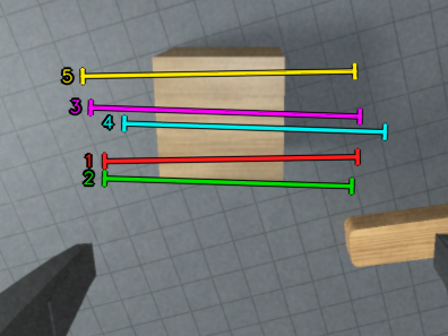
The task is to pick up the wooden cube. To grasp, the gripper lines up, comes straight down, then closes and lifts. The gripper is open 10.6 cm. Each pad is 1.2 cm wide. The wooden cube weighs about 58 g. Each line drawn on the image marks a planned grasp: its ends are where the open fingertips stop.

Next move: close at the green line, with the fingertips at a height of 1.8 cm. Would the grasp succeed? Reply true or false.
false
